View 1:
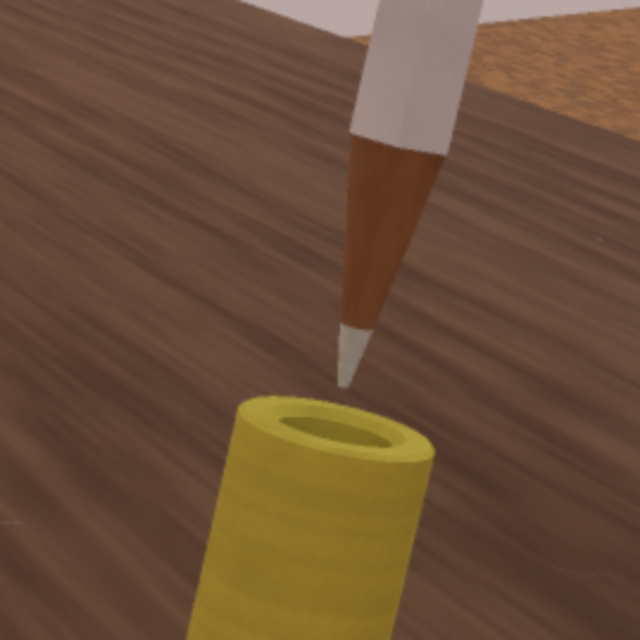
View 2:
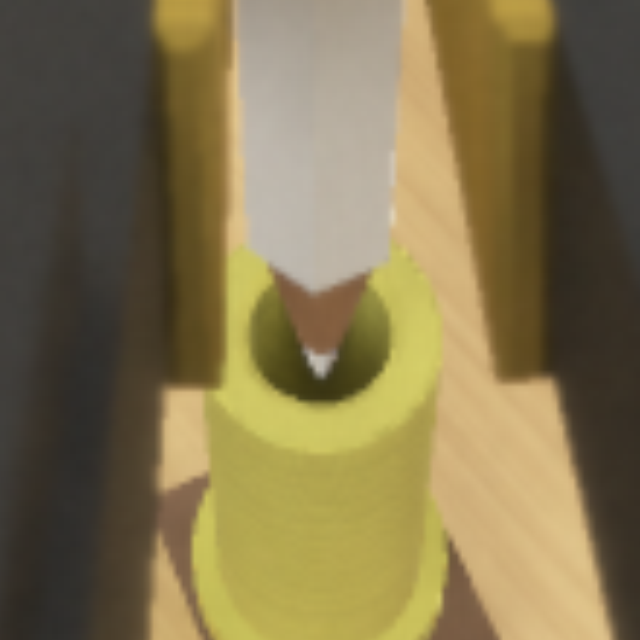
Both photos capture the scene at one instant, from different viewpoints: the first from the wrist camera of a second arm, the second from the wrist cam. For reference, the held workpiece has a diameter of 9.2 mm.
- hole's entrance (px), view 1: (337, 425)
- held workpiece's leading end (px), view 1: (342, 386)
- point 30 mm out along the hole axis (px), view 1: (421, 62)
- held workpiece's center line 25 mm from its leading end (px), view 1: (411, 89)
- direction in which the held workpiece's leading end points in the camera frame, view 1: [-0.23, 0.96, 0.18]
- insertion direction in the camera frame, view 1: [-0.23, 0.96, 0.18]
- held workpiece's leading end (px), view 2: (320, 368)
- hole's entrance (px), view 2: (320, 328)
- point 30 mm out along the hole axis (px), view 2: (321, 98)
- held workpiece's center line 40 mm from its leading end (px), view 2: (322, 40)
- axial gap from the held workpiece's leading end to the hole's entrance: 0.0025 m
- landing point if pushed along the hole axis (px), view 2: (320, 383)
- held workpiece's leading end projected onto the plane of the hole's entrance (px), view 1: (336, 414)
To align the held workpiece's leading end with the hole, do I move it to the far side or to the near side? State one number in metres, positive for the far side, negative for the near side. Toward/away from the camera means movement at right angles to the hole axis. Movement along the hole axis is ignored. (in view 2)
0.0038
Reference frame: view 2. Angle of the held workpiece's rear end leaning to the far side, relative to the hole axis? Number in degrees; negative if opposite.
0.0
